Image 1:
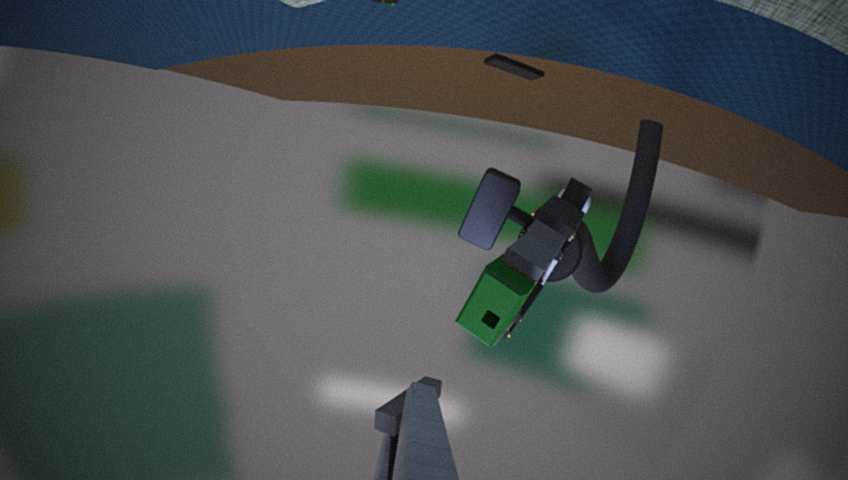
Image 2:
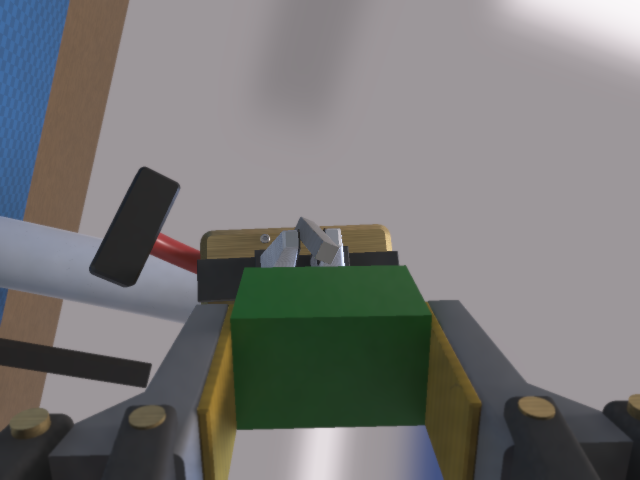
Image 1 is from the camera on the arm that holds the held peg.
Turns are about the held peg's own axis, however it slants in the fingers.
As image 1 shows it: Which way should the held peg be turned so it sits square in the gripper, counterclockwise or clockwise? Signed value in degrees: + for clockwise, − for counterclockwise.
27
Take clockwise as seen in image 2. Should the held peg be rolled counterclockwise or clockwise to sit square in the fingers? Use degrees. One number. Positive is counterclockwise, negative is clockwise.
27
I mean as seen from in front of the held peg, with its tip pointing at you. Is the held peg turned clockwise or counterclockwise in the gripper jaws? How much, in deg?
clockwise, 27°
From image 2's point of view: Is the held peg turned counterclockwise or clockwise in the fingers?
clockwise
